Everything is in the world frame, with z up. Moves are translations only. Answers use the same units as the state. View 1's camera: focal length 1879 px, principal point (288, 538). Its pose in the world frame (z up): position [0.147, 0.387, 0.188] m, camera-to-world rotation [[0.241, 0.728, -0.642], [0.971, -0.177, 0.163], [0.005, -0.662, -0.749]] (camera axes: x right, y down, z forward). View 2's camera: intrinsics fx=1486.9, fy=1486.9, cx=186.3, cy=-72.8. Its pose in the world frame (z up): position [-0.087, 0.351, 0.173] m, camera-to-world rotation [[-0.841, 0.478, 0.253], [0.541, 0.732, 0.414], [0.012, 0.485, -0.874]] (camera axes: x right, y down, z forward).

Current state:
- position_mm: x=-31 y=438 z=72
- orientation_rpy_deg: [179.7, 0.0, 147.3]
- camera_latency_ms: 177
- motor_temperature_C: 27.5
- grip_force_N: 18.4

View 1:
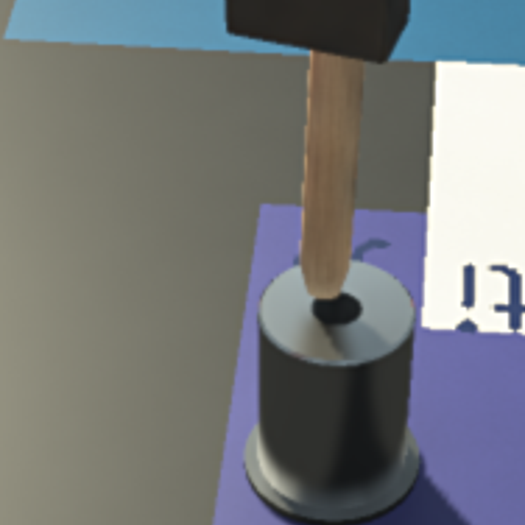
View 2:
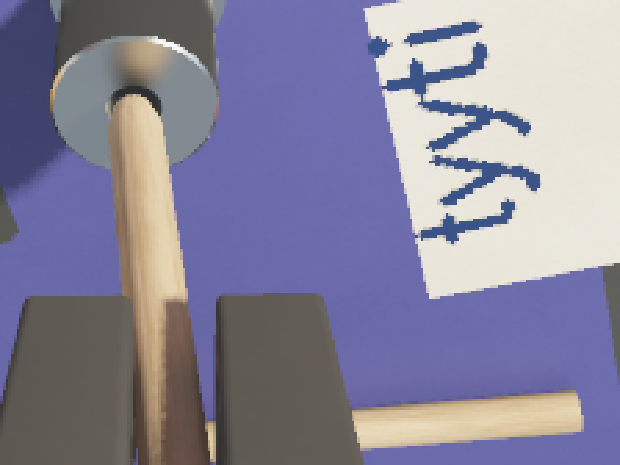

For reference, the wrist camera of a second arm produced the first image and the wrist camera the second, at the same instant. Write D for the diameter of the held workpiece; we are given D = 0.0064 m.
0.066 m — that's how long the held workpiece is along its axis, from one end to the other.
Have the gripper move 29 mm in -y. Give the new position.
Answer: x=-31 y=409 z=72
